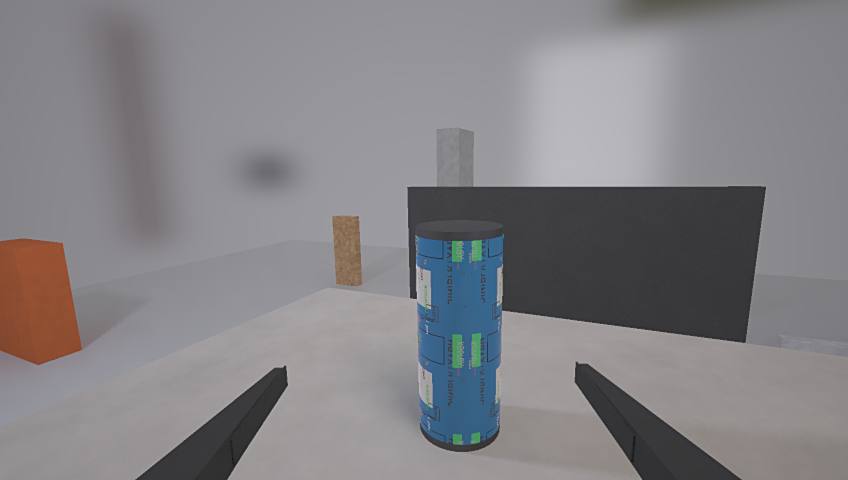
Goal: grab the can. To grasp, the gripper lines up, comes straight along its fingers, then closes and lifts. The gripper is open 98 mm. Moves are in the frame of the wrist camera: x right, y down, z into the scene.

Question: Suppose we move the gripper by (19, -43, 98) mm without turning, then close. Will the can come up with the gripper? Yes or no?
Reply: Yes

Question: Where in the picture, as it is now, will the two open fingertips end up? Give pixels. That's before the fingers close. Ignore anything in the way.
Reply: (377, 245) and (543, 242)

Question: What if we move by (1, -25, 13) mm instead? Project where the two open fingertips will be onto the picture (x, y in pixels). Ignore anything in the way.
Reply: (301, 297) and (563, 293)

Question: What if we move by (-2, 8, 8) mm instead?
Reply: (288, 389) and (559, 386)

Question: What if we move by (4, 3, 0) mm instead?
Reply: (299, 383) and (587, 379)
